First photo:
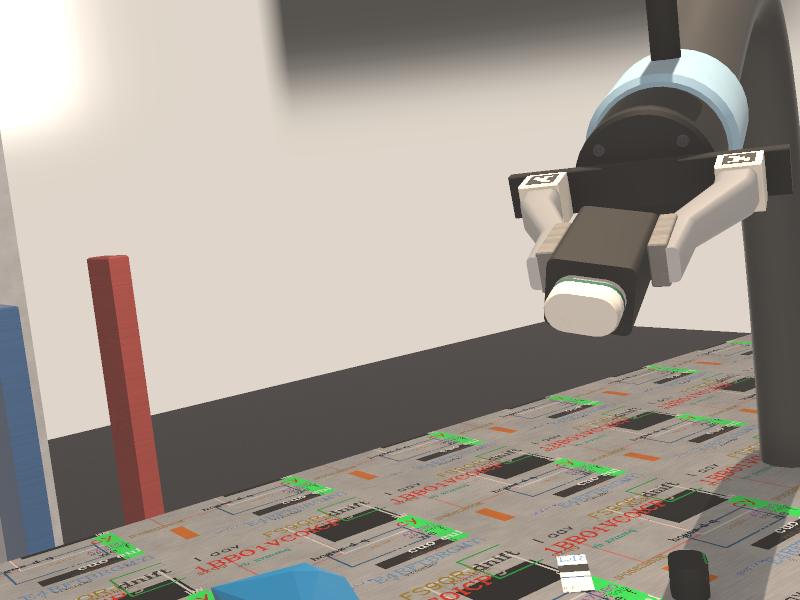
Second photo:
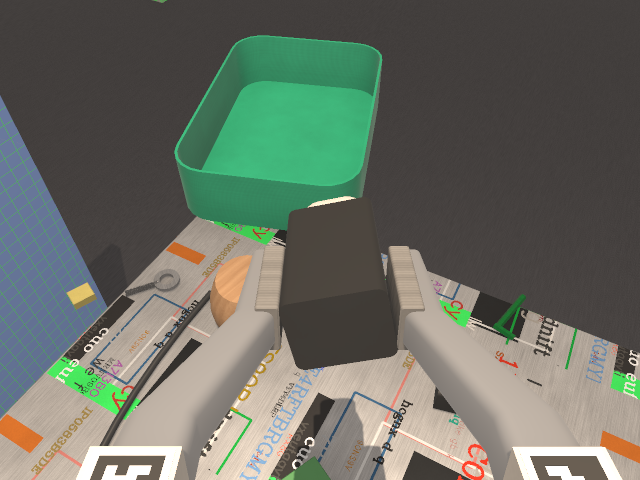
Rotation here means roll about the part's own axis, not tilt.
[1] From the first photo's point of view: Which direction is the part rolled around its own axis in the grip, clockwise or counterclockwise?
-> clockwise
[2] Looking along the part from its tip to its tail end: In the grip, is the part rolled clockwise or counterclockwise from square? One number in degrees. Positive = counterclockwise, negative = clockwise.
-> -12.1
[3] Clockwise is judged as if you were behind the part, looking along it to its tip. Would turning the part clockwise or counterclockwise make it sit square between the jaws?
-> clockwise
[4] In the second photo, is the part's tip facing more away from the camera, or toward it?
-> away
